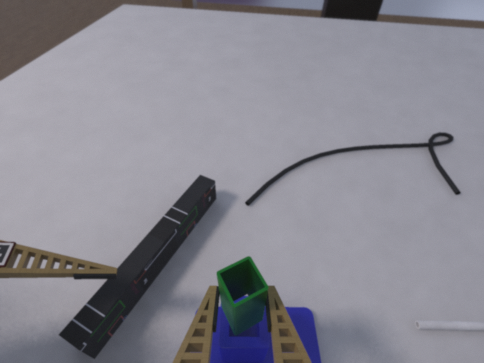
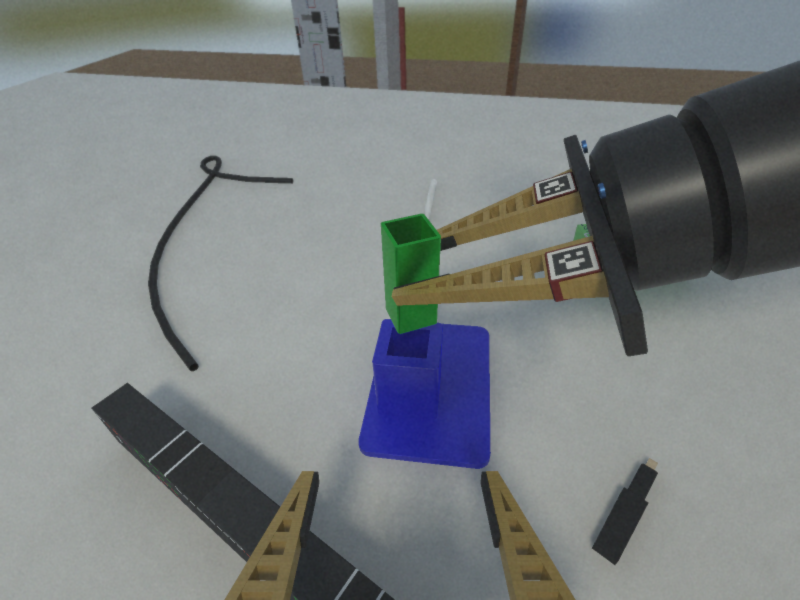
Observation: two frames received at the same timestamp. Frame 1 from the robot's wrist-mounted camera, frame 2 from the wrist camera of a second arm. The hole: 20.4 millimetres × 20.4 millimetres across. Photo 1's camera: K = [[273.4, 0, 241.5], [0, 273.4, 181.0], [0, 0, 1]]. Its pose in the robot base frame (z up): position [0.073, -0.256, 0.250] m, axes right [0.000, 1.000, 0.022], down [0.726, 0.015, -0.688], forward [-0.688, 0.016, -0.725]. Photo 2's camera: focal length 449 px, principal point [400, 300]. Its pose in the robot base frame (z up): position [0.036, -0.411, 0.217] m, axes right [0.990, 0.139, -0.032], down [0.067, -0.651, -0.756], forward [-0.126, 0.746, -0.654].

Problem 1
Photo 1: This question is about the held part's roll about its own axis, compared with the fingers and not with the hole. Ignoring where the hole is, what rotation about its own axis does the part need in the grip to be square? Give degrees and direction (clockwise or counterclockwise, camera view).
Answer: 28° clockwise
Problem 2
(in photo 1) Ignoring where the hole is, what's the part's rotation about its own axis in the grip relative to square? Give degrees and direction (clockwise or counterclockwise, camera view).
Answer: 28° counterclockwise
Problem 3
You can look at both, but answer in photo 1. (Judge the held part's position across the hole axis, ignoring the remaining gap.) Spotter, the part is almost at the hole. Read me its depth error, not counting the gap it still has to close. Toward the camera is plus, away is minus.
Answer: +2 mm
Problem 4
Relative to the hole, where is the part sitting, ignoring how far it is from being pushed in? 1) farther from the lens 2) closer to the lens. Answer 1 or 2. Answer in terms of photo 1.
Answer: 2
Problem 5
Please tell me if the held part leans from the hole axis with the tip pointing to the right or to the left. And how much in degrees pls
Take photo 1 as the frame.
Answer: 1 deg right
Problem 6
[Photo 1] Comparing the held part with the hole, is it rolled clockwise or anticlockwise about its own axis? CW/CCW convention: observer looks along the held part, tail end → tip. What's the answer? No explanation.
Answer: anticlockwise
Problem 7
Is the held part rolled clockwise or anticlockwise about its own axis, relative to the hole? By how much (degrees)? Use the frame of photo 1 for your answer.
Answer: 28 deg anticlockwise
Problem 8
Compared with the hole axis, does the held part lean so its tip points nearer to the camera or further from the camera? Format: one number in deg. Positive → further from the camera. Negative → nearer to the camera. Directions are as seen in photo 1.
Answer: 1
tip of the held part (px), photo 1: [242, 312]
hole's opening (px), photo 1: [244, 320]
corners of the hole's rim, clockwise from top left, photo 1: [229, 304], [258, 305], [259, 336], [228, 336]
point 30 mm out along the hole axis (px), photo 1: [245, 304]
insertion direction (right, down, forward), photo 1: [-0.02, 0.69, 0.73]
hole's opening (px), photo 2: [408, 342]
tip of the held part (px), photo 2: [410, 315]
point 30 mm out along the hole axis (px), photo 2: [407, 298]
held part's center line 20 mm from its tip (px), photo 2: [410, 283]
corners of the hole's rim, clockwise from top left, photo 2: [392, 327], [430, 330], [426, 358], [386, 355]
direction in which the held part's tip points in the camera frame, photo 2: [0.02, 0.74, 0.67]
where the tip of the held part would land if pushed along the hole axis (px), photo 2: [411, 345]
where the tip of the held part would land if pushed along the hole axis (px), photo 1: [241, 322]
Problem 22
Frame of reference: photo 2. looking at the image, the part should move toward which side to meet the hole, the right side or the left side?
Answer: the left side
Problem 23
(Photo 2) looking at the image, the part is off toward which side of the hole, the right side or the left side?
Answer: the right side
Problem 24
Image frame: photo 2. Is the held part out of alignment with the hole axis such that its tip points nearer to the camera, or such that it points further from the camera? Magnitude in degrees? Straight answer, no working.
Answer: 1 deg further
